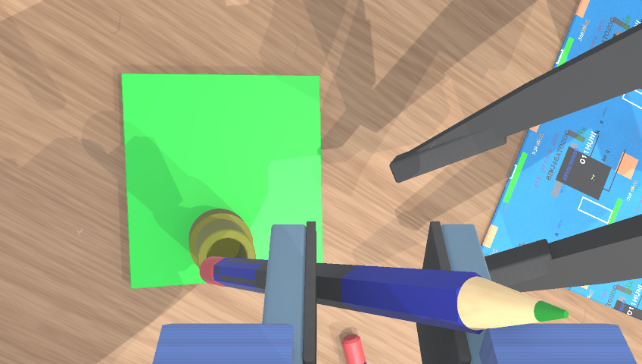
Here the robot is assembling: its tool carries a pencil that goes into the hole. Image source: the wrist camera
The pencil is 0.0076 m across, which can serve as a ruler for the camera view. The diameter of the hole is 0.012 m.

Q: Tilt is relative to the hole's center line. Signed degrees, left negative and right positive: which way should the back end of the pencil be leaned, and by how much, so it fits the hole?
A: -16°
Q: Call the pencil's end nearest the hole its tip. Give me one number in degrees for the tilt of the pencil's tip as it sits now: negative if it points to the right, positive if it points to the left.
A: +16°
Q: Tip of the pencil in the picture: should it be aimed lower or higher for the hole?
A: higher
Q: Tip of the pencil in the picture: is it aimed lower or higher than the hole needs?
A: lower
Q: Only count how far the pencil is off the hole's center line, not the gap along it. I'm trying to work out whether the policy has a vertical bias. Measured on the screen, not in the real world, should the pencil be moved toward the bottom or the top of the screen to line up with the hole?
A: Top
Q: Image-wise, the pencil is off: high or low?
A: Low
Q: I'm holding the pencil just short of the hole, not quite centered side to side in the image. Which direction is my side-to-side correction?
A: Rightward.
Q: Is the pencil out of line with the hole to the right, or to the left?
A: left
